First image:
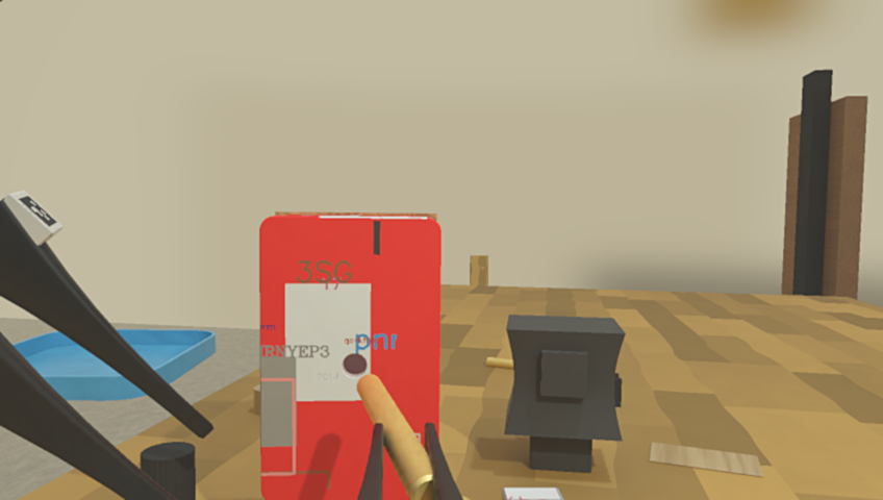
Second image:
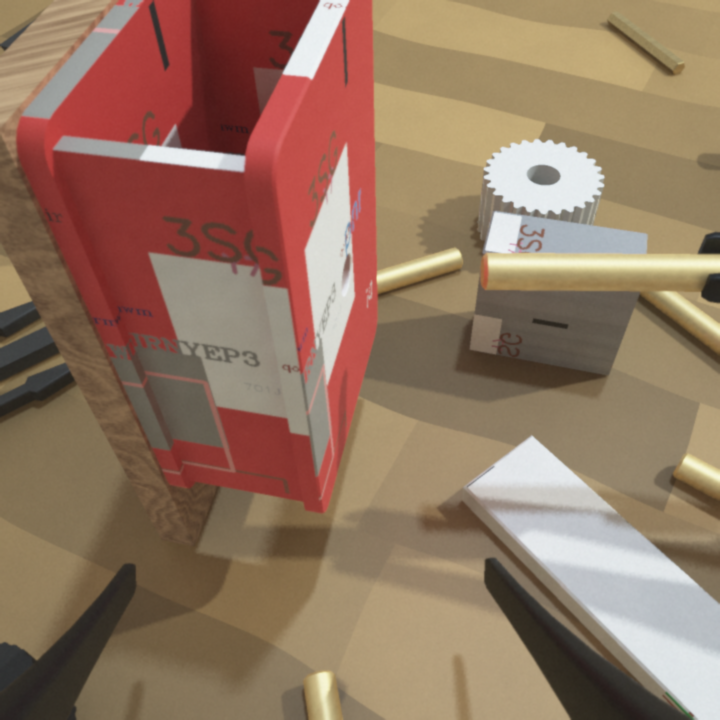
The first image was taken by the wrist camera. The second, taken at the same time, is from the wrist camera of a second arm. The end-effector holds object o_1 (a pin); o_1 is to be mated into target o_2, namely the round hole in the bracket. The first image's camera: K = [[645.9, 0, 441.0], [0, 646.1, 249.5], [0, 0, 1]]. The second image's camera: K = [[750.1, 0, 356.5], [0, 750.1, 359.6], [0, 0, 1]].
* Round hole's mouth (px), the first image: (354,365)
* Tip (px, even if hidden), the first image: (368,385)
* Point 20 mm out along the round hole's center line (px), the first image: (350,382)
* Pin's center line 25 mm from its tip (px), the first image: (384,414)
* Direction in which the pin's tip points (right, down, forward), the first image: [-0.27, -0.08, 0.96]
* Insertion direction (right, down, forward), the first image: [-0.08, -0.06, 0.99]
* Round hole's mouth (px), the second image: (346,274)
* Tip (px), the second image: (482,271)
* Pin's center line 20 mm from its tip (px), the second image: (589,272)
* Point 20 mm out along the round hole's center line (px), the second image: (451,289)
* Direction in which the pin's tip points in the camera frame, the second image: [-1.00, -0.01, 0.04]
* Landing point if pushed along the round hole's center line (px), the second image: (352,254)
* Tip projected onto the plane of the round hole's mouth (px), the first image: (371,364)
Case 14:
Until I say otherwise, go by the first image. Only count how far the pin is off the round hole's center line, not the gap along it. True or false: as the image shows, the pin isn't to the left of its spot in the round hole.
True
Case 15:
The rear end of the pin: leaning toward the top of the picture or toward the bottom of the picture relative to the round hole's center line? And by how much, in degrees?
Down, 1°
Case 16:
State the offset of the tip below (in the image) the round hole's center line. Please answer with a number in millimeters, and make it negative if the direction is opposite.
0
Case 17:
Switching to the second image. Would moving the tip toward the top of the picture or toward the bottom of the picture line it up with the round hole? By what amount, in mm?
Down, 4 mm
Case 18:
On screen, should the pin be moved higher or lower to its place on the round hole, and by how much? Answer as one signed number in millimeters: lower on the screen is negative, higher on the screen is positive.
-4 mm
